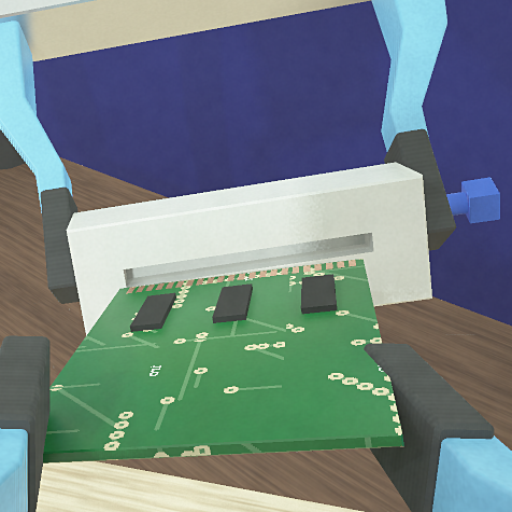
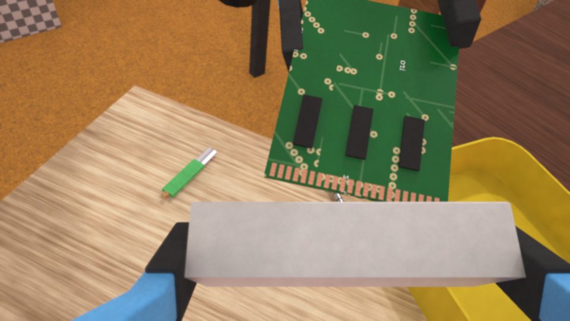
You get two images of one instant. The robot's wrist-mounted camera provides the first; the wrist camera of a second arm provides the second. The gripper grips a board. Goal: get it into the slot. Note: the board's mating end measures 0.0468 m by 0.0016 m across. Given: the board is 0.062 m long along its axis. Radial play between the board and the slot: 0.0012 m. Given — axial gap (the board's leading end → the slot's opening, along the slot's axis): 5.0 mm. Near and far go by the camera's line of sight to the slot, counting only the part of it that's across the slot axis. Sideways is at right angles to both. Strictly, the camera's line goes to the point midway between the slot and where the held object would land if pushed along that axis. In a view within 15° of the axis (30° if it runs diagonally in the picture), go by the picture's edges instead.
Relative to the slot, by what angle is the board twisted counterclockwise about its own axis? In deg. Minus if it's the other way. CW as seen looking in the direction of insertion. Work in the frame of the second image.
3
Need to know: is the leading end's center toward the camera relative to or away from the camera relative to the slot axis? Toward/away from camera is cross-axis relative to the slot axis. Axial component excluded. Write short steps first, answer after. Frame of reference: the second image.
The second image: leading end at (353, 196), slot at (344, 214)
The first image: leading end at (236, 277), slot at (246, 260)
Let g be the gap along the axis, d the offset away from the second image's camera, and s the offset to the right in the second image
s ≈ 2.6 mm
In the second image it looks 4.4 mm out along the axis: 0.97 g - 0.24 d = 4.4
In the first image it looks 2.2 mm out along the axis: 0.31 g + 0.86 d - 0.41 s = 2.2
Solving: g = 5.0 mm, d = 2.0 mm
Answer: Away
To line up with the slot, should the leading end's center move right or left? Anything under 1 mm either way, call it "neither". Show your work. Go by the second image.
Leading end at (353, 196), slot at (344, 214)
Gap along the axis ≈ 5.0 mm
Pushed straight in, it lands at (355, 215)
Its miss has a component of 10.7 px right
Scale that way ≈ 4.11 px/mm
Offset = 10.7 / 4.11 = 2.6 mm
Answer: Left
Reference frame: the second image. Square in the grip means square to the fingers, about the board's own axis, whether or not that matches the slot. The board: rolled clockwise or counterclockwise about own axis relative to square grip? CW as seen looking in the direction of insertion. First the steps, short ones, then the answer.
Across its leading end, its midline runs from (265, 177) to (444, 215)
Square in the fingers, that would run from (267, 184) to (450, 210)
So it's rolled about 14° counterclockwise
Answer: Counterclockwise
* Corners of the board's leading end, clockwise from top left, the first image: (122, 287), (360, 258), (361, 266), (123, 295)
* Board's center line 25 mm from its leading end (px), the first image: (221, 327)
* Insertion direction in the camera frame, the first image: [0.07, -0.23, 0.97]
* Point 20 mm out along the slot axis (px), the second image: (340, 139)
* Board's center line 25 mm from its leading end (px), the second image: (367, 110)
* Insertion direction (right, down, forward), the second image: [0.00, 0.93, -0.36]
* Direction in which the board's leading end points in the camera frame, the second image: [-0.21, 0.91, -0.35]
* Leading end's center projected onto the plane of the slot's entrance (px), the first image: (233, 270)
